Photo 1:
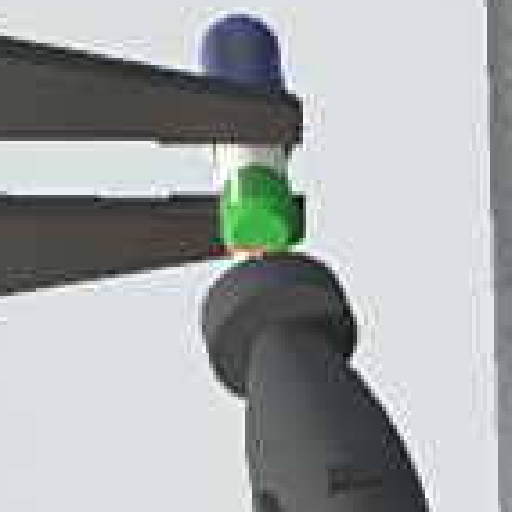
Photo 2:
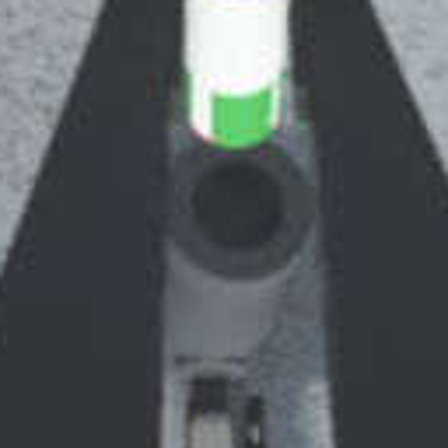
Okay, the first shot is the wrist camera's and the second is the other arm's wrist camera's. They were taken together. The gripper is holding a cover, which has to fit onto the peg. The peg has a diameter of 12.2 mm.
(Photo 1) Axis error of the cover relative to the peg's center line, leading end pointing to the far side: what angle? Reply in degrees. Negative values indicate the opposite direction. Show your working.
If it were straight, the cover would be seen about 34° from end-on
It's seen about 40° from end-on
Its back end leans 40 - 34 = 6° to the far side, so its leading end points to the near side
Answer: -6
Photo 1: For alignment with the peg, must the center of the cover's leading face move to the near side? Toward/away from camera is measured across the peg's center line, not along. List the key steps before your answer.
Photo 1: leading end at x=272, y=310, peg at x=260, y=235
Photo 2: leading end at x=238, y=204, peg at x=233, y=112
Let g be the gap along the axis, d the offset away from photo 1's camera, and s the offset to the right in photo 1
s ≈ 0.6 mm
In photo 1 it looks 11.0 mm out along the axis: 0.51 g + 0.86 d = 11.0
In photo 2 it looks 1.1 mm across the axis (right is positive): -1.0 d = 1.1
Solving: g = 23.4 mm, d = -1.1 mm
Answer: No
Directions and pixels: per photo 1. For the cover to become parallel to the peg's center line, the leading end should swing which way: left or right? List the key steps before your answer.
Leading end at x=272, y=310
30 mm back along its center line: x=321, y=449
If it were straight, that would be at x=286, y=439
The difference has a component of 34.0 px right
At about 7.76 px/mm, that's 34.0 / 7.76 = 4.4 mm
Its back end leans asin(4.4 / 30) = 8° that way, so its leading end points left
Answer: Right
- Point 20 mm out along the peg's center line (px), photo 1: x=267, y=303
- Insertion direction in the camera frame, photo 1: [-0.12, -0.57, 0.81]
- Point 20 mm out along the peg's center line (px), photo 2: x=230, y=194
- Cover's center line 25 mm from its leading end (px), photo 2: x=220, y=265
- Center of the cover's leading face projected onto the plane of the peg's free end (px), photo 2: x=241, y=108
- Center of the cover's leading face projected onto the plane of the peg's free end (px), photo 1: x=263, y=229
